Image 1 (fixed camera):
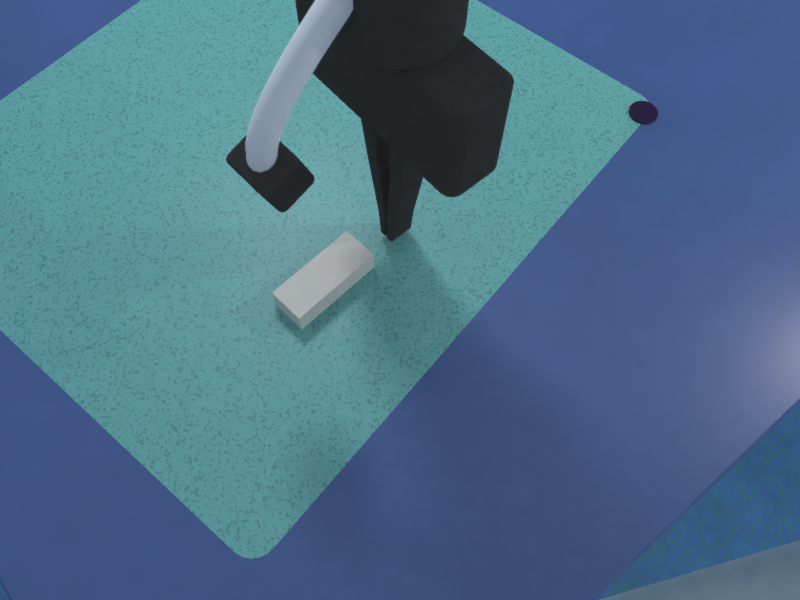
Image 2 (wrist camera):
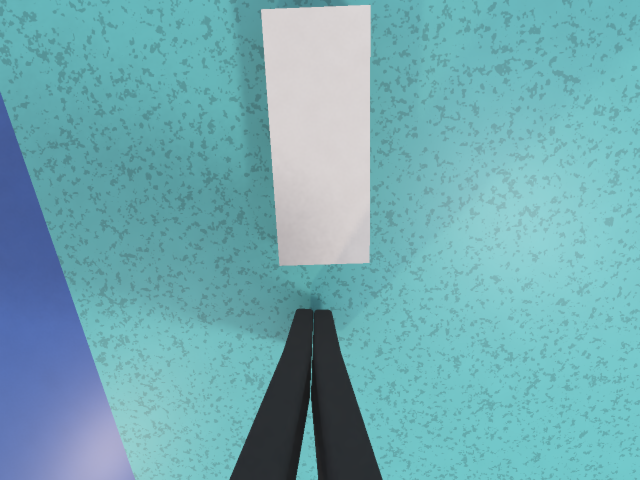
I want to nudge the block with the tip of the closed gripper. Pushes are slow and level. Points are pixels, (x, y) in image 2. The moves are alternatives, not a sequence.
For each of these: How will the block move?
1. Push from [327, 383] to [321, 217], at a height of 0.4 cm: It slides along with almost no turn.
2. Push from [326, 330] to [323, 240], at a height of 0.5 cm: It slides along with almost no turn.
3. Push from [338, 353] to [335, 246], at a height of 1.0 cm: It slides along with almost no turn.
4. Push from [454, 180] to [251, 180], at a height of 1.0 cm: It slides, and turns clockwise by about 50° (seen from above).
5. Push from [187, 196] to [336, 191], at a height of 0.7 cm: It slides, and turns counterclockwise by about 35° (seen from above).
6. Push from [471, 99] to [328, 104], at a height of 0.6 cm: It slides, and turns counterclockwise by about 20° (seen from above).
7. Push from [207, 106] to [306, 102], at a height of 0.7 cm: It slides, and turns clockwise by about 20° (seen from above).
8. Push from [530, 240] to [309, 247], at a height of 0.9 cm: It slides, and turns clockwise by about 30° (seen from above).
